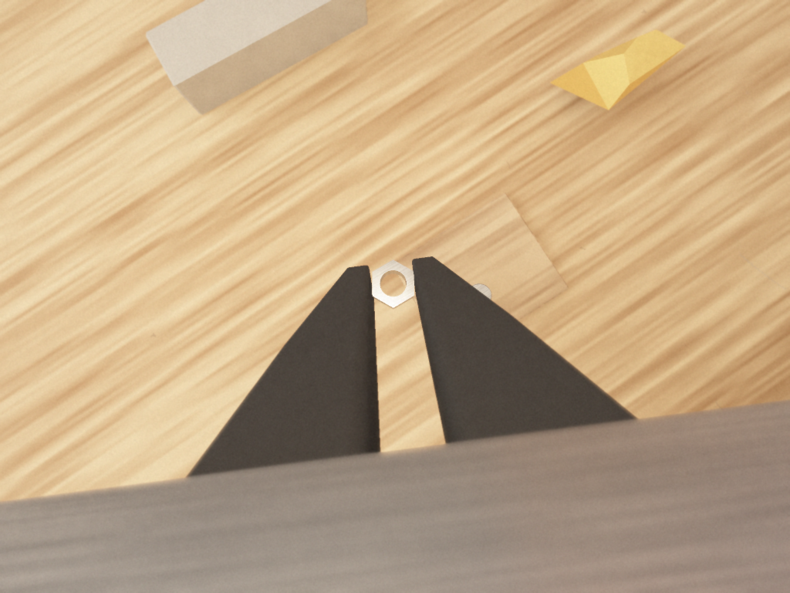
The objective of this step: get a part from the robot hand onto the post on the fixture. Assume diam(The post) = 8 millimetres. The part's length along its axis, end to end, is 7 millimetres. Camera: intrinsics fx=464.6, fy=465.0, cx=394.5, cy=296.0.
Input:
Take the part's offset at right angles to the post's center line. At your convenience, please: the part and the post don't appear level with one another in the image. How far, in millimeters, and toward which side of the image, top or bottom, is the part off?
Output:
Toward the top, 2.9 mm
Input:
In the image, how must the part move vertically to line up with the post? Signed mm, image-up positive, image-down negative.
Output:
-2.9 mm
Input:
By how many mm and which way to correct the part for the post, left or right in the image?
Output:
27.8 mm right
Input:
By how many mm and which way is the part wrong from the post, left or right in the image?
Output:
27.8 mm left
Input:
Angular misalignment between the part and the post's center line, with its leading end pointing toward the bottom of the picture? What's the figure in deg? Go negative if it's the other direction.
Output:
2
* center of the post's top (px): (479, 295)
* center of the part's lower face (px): (393, 286)
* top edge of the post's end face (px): (479, 283)
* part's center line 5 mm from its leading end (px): (393, 284)
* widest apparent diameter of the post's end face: 24 px
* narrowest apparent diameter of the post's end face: 24 px
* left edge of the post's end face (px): (467, 295)
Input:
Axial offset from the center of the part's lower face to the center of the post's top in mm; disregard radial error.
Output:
Can't tell exactly from nearly end-on: roughly 0 to 2 mm. A look from the side would help.
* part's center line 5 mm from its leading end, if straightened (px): (393, 284)
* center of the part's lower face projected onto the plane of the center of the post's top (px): (393, 286)
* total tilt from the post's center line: 2 degrees
